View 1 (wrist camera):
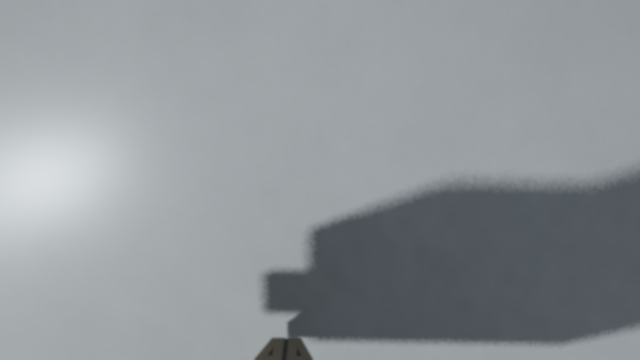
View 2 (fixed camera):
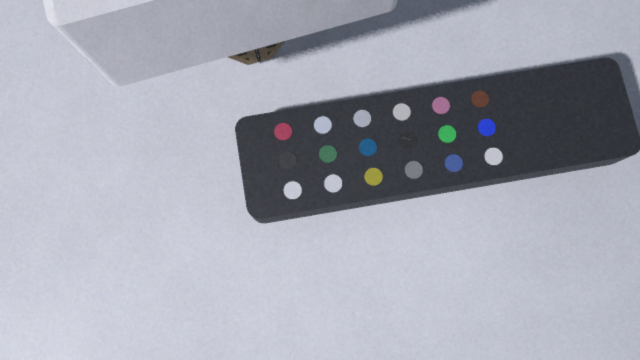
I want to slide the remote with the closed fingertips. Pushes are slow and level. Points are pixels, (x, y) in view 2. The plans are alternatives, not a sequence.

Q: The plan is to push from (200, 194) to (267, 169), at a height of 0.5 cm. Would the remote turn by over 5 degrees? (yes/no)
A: no

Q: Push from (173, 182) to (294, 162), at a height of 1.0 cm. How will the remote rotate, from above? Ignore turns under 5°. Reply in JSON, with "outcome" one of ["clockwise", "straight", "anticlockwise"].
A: {"outcome": "straight"}
